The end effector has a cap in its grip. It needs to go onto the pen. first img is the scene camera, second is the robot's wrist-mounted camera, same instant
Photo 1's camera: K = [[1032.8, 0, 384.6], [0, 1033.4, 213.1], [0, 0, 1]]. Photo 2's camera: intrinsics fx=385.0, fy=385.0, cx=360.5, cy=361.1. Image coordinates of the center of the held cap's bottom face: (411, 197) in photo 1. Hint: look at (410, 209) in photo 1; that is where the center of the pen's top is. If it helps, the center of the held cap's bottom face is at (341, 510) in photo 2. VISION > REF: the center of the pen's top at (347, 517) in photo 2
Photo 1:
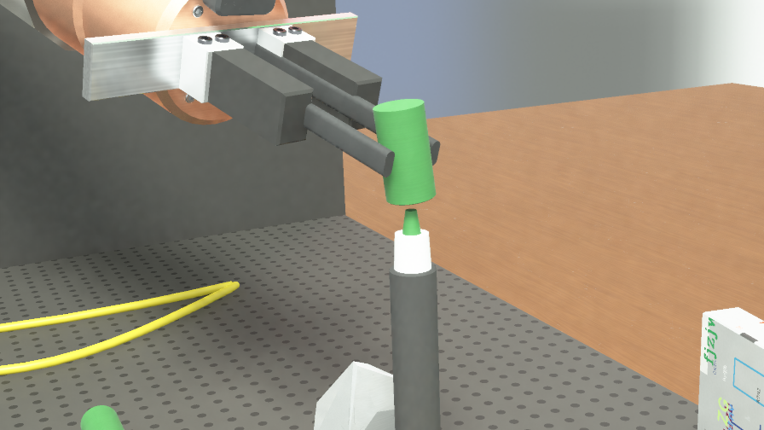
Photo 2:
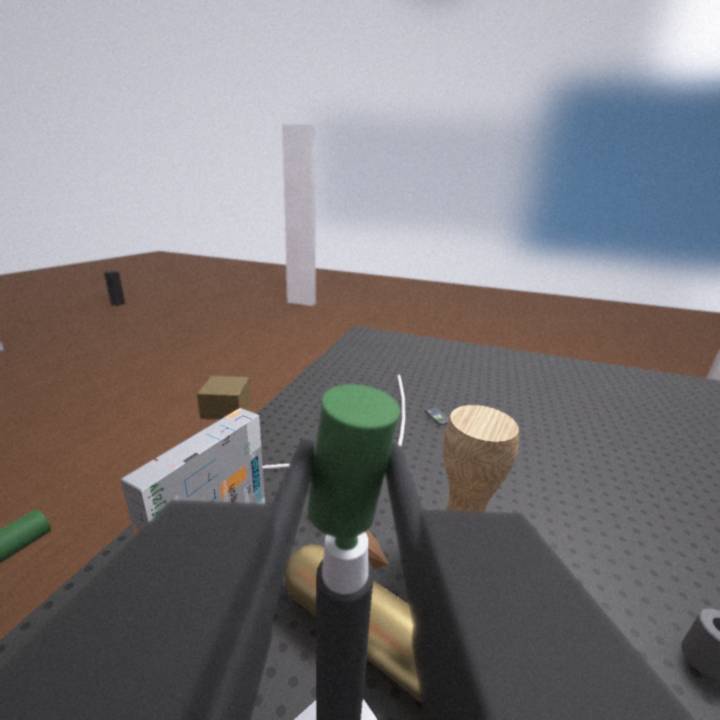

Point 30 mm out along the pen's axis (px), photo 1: (408, 125)
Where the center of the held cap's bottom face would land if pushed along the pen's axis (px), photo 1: (411, 208)
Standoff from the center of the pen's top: 4.0 mm

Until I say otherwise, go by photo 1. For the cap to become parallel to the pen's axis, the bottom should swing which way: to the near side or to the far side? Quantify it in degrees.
Near side, 3°

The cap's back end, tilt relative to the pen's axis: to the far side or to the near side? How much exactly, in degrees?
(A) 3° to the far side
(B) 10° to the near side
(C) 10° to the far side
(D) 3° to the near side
D
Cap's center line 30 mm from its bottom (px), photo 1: (399, 115)
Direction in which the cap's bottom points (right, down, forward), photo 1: [0.14, 0.94, 0.31]
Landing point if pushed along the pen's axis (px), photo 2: (340, 521)

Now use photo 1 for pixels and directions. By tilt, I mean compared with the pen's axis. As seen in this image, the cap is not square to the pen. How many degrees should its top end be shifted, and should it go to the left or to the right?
6 degrees, to the right

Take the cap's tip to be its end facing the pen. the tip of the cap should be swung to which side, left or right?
left
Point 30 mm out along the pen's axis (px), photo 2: (351, 424)
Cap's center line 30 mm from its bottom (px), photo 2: (358, 416)

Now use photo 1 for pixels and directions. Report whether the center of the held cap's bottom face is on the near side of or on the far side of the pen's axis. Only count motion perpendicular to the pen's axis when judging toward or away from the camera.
Far side

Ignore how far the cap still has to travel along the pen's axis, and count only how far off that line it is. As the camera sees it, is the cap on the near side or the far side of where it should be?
the far side
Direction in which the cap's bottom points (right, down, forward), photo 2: [-0.16, 0.89, 0.43]

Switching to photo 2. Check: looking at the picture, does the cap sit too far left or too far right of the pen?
Too far left

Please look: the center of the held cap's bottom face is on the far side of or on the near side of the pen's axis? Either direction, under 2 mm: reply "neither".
neither
